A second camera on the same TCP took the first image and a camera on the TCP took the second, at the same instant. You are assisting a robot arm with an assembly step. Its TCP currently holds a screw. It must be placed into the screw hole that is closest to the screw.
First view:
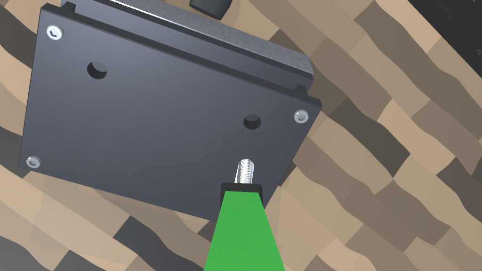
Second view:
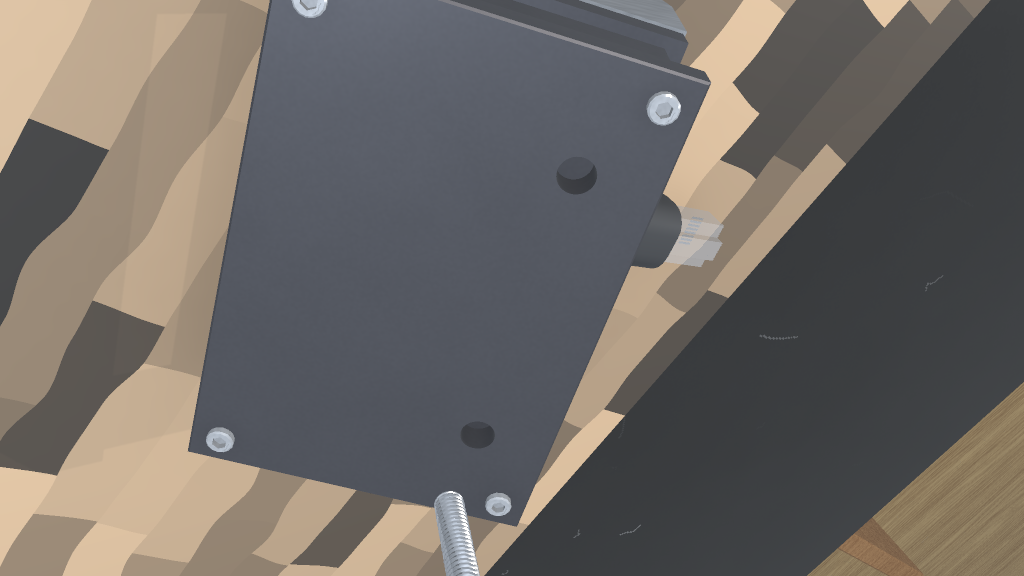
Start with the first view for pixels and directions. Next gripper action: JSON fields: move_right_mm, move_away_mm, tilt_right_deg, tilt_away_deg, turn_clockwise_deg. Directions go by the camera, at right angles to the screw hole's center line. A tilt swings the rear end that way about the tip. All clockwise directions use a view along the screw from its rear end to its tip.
{"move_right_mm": 2.4, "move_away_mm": -3.9, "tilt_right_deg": 5, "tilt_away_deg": 11, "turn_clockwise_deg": 0}
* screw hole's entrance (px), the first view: [252, 122]
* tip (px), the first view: [246, 165]
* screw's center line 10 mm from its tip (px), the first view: [243, 180]
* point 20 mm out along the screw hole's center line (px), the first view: [253, 156]
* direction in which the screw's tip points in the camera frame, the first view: [0.10, -0.38, 0.92]
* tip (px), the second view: [448, 502]
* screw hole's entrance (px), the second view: [477, 435]
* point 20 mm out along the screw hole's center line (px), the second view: [474, 514]
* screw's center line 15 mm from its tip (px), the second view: [460, 564]
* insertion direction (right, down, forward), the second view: [0.00, -0.51, 0.86]
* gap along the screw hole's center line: 19.4 mm
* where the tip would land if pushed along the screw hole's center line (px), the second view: [454, 426]
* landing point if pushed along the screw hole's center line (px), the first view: [245, 131]
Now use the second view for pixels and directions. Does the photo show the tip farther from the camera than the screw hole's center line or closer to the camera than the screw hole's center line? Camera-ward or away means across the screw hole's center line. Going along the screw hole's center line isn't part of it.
closer
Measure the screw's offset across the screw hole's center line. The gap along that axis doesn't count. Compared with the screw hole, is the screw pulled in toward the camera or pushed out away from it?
Pulled in
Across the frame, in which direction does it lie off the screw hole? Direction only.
left
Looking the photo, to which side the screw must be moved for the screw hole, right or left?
Right
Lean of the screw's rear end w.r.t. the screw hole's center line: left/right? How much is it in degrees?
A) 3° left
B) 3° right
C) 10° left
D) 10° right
D
